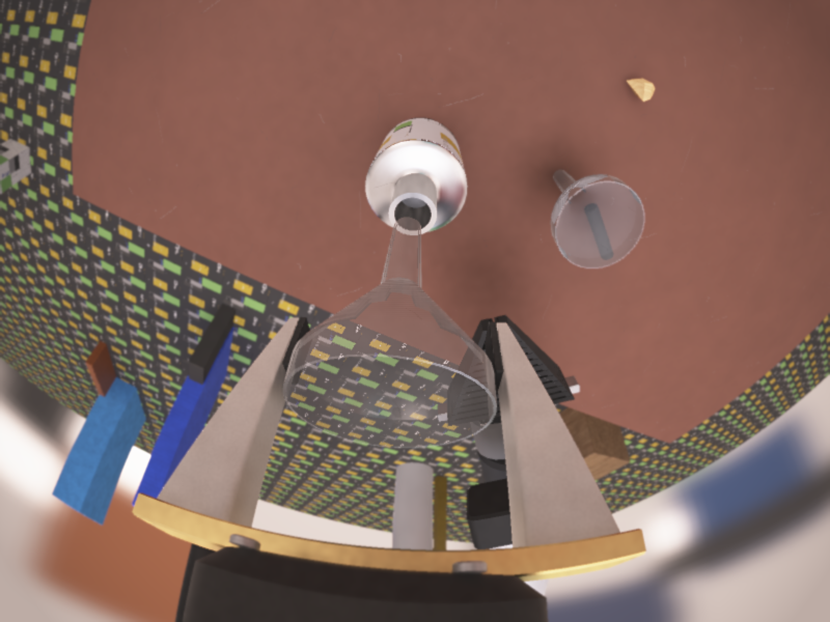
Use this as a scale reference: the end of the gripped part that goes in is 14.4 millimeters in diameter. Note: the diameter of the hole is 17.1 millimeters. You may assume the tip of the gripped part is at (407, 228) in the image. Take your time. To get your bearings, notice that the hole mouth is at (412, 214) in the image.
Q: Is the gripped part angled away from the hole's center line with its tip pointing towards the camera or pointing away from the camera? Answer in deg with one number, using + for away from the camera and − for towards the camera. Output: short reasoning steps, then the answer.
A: If it were straight, the gripped part would be seen about 28° from end-on
It's seen about 36° from end-on
Its rear end leans 36 - 28 = 8° away from the camera, so its tip points towards the camera
Answer: -8

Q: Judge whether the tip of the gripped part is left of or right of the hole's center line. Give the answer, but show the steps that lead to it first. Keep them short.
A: Tip at (407, 228), hole at (412, 214)
Gap along the axis ≈ 16.7 mm
Pushed straight in, it lands at (409, 211)
Its miss has a component of 3.3 px left
Scale that way ≈ 2.2 px/mm
Offset = 3.3 / 2.2 = 1.5 mm
Answer: left

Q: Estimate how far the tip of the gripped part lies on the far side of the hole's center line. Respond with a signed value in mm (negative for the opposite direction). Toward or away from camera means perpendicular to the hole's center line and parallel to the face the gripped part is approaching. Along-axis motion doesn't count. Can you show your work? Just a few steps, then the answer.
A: Tip at (407, 228), hole at (412, 214)
Gap along the axis ≈ 16.7 mm
Pushed straight in, it lands at (409, 211)
Its miss has a component of 2.8 px towards the camera
Scale that way ≈ 1.95 px/mm
Offset = 2.8 / 1.95 = 1.4 mm
Answer: -1.4

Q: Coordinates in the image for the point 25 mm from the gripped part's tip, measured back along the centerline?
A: (402, 268)

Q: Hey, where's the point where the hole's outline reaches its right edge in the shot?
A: (431, 217)

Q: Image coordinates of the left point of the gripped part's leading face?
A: (393, 226)

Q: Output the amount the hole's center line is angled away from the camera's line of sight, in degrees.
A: 26

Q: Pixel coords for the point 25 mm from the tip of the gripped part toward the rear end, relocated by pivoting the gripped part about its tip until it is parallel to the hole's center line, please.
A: (402, 261)
